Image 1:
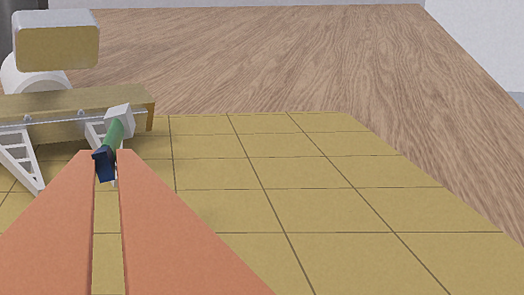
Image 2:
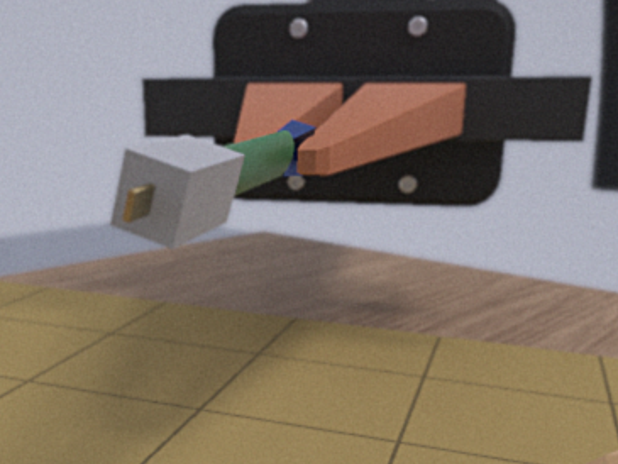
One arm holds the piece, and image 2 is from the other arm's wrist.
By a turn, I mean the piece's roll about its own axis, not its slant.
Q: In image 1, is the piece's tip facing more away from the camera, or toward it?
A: Away
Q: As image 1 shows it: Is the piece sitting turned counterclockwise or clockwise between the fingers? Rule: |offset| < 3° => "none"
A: Counterclockwise
